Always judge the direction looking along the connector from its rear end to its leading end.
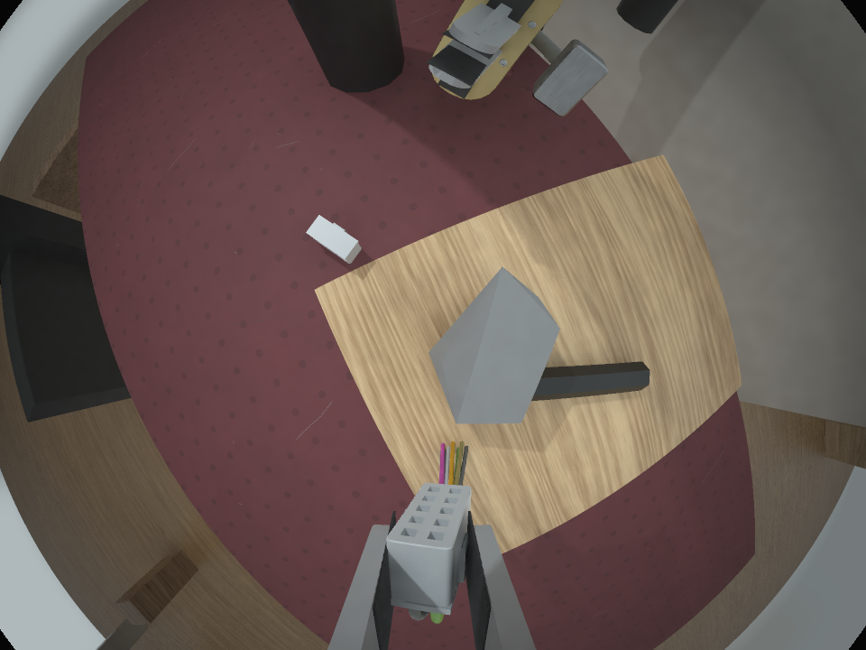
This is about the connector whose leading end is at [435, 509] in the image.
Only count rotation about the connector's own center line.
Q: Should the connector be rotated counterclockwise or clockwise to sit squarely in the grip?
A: clockwise
